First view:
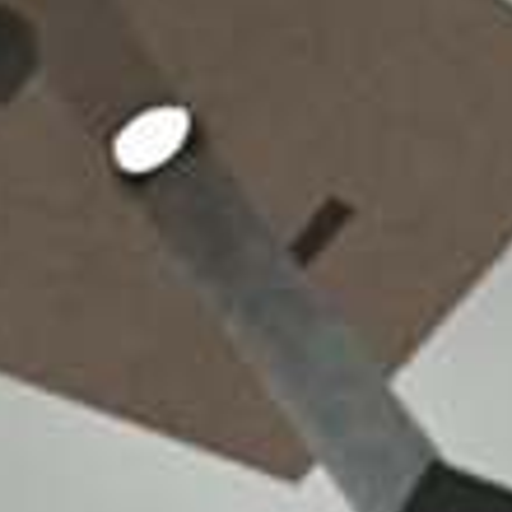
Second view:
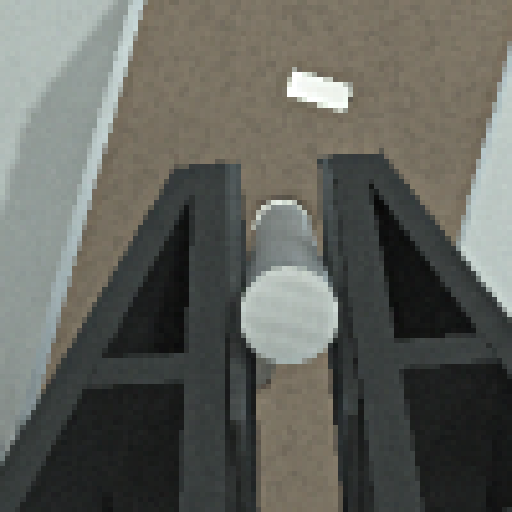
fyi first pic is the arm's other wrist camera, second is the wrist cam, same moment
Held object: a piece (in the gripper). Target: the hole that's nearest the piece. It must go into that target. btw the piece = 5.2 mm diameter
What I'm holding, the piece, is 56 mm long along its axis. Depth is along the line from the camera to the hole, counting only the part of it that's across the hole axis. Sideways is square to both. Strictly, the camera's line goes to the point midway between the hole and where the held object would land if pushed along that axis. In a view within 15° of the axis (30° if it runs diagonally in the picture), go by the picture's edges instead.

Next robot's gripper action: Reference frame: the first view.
It's lined up and straight, so guide it straight in.
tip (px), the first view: (186, 192)
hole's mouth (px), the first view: (162, 157)
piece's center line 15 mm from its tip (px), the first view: (307, 358)
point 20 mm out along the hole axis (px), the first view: (323, 377)
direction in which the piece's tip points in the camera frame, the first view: [-0.48, -0.66, 0.58]
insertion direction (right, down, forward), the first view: [-0.48, -0.66, 0.58]
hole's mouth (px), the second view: (282, 228)
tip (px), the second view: (283, 230)
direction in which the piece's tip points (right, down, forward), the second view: [0.05, -0.02, 1.00]
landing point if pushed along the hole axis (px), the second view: (283, 227)
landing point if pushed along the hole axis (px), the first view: (162, 159)

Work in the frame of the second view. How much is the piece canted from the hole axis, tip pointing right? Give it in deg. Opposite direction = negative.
0.0

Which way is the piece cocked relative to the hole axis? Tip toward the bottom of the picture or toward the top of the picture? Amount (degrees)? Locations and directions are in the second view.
0.0°
